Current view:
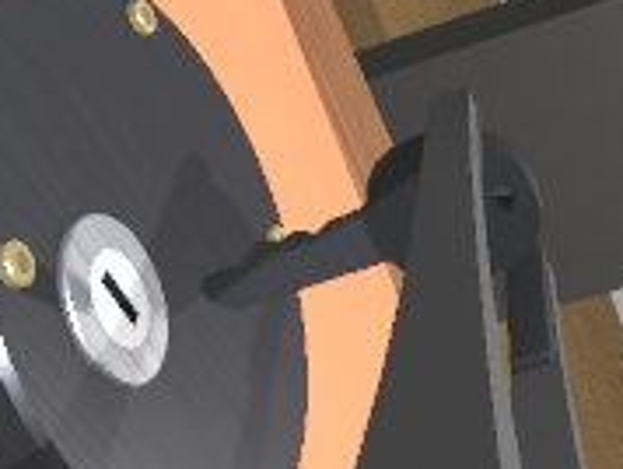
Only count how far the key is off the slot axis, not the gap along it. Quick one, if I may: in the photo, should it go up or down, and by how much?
Up, 2.3 mm
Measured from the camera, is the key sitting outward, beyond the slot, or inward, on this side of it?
Outward
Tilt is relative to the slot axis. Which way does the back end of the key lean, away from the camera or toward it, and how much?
Away from the camera, 2 degrees.
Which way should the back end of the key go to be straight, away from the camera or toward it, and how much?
Toward the camera, 2 degrees.
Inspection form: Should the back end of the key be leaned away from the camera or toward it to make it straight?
The back end should be leaned 2° toward the camera.
